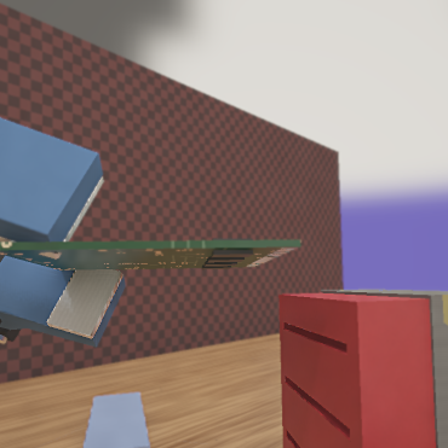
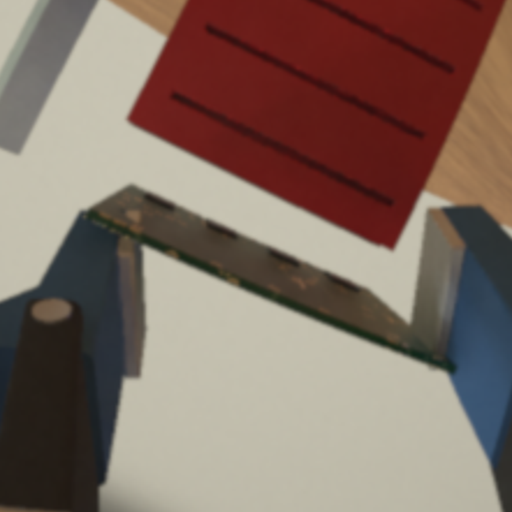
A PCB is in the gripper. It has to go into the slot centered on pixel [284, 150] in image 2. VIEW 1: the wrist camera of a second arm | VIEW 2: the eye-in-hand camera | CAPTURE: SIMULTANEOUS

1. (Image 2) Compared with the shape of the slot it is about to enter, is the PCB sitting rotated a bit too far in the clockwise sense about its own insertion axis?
No
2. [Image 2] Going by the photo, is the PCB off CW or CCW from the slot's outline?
It's off 2° CCW.
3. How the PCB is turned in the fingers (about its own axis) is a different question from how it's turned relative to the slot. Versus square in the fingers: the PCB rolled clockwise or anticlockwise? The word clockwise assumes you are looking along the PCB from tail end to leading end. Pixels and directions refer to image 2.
clockwise
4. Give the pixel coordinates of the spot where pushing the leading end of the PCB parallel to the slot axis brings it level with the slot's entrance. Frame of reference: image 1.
x=303, y=255
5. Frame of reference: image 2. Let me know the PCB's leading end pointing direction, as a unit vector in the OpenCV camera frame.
[-0.01, 0.09, 1.00]
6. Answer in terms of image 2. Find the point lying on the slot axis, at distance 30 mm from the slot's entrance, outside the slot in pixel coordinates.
x=301, y=152
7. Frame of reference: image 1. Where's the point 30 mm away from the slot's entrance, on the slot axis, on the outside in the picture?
x=200, y=339
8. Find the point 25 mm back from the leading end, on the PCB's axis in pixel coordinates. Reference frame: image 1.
x=183, y=257
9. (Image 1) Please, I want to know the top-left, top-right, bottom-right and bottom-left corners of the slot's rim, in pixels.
x=283, y=322, x=345, y=344, x=345, y=353, x=283, y=328
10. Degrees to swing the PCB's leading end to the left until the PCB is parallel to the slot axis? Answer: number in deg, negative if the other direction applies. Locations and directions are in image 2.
0
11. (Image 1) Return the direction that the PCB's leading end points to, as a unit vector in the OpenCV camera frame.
[0.98, -0.02, 0.20]
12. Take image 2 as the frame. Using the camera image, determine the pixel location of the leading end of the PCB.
x=250, y=240
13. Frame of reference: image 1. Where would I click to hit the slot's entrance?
x=307, y=334
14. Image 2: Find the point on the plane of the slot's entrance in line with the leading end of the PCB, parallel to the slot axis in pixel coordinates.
x=247, y=235
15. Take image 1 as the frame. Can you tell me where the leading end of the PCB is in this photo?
x=273, y=256
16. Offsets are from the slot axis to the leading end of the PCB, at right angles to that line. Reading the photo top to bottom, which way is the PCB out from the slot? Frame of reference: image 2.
Toward the bottom
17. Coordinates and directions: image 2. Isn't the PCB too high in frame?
No
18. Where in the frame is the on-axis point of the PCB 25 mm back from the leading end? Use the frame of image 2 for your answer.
x=258, y=258
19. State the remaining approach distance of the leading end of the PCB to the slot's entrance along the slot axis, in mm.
9.0 mm
